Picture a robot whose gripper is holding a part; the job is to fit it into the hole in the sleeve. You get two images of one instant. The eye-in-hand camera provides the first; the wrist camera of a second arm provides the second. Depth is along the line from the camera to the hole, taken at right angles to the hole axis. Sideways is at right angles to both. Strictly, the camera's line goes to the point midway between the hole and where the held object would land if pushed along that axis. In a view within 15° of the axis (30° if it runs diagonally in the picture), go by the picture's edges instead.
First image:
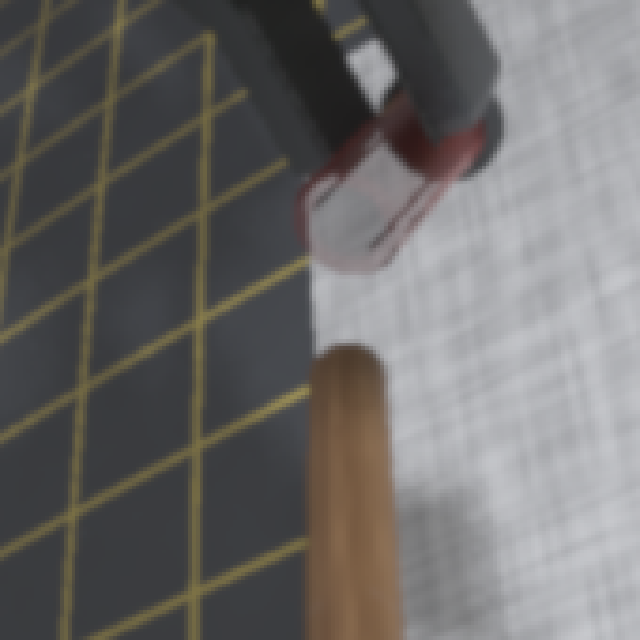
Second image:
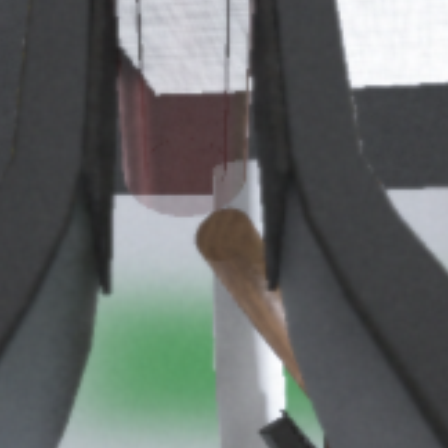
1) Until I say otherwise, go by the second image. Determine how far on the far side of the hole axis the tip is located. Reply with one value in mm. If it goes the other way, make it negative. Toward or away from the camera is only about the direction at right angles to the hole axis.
7.2

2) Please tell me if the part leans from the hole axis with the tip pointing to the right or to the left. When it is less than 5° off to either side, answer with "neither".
Left

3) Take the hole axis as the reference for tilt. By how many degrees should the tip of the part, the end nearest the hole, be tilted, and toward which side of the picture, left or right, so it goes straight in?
19.8° to the right

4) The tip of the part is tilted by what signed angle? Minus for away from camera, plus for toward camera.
+8.2°

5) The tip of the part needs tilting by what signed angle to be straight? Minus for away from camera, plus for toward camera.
-8.2°

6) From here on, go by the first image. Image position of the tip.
x=348, y=376

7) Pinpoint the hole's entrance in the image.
x=346, y=223

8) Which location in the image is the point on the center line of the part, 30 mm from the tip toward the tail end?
x=353, y=604

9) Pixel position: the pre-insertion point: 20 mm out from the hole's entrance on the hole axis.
x=253, y=327

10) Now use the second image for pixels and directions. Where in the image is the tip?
x=223, y=234

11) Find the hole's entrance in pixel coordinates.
x=185, y=170

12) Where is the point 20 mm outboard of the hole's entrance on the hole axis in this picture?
x=187, y=310

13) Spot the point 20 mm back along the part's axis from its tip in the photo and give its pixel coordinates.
x=282, y=319

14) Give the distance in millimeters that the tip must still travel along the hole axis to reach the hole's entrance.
17.2 mm

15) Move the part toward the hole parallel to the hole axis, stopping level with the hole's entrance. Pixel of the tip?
x=226, y=109

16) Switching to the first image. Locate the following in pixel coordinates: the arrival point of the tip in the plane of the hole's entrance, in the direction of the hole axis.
x=418, y=282
